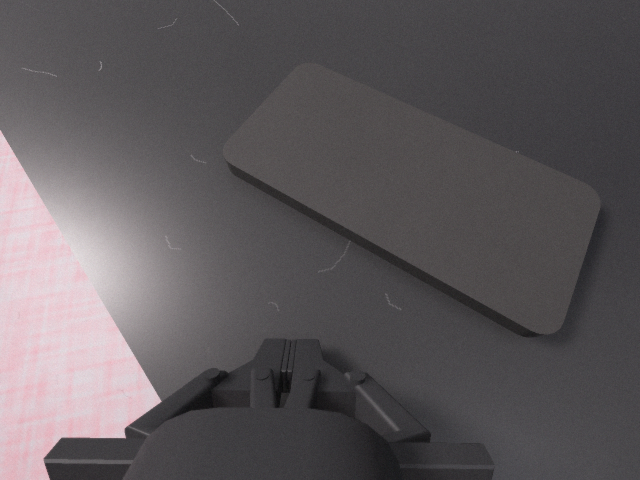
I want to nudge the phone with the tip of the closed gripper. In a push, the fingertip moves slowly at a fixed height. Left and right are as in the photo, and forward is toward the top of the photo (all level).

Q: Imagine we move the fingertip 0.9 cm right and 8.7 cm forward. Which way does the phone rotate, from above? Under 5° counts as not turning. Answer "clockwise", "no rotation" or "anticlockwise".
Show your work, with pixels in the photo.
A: The push goes from [291, 349] to [315, 158].
In the photo, it goes mostly up.
The center of mass is at [402, 178].
The push's line passes left of the center of mass.
Pushing up, left of the center of mass, turns it clockwise.
Answer: clockwise

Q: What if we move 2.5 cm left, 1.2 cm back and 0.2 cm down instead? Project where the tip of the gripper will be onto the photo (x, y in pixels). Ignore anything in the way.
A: [222, 384]

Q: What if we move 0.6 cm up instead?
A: [290, 347]
